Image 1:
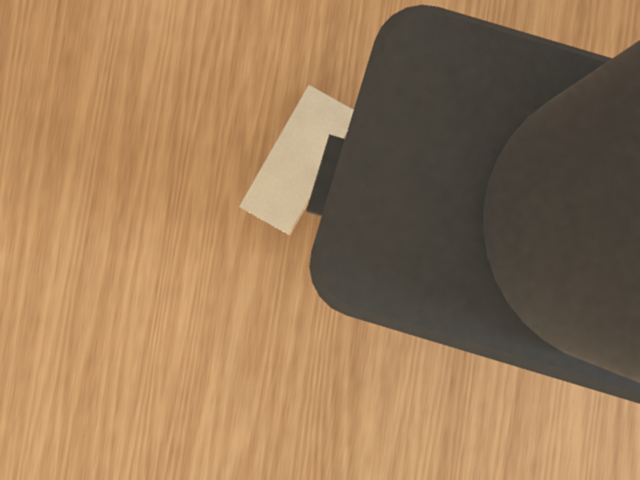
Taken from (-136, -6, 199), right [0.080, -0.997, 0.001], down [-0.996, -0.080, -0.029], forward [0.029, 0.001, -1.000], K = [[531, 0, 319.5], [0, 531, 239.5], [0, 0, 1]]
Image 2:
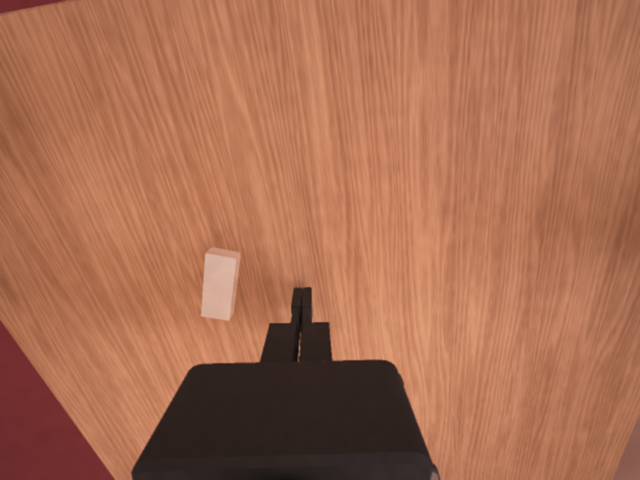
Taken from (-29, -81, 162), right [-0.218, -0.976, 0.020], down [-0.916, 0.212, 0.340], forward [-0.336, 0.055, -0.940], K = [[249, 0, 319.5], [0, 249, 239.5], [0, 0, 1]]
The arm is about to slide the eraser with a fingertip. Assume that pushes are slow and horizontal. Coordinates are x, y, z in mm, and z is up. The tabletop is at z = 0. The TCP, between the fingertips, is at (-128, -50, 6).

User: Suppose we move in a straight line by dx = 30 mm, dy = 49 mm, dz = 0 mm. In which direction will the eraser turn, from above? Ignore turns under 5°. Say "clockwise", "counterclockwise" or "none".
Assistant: counterclockwise
